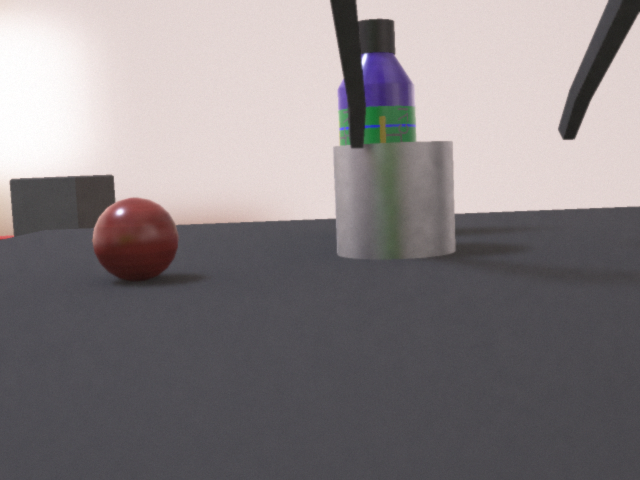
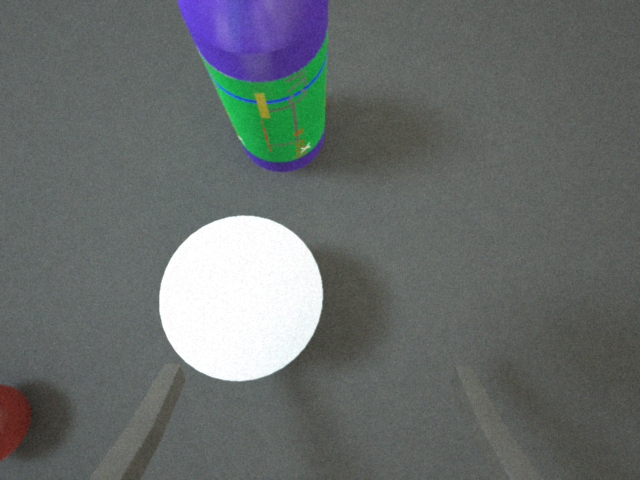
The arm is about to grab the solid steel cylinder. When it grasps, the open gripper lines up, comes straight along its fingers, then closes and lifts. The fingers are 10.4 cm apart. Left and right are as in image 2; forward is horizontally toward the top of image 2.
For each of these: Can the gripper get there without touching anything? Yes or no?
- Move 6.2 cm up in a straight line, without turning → Yes
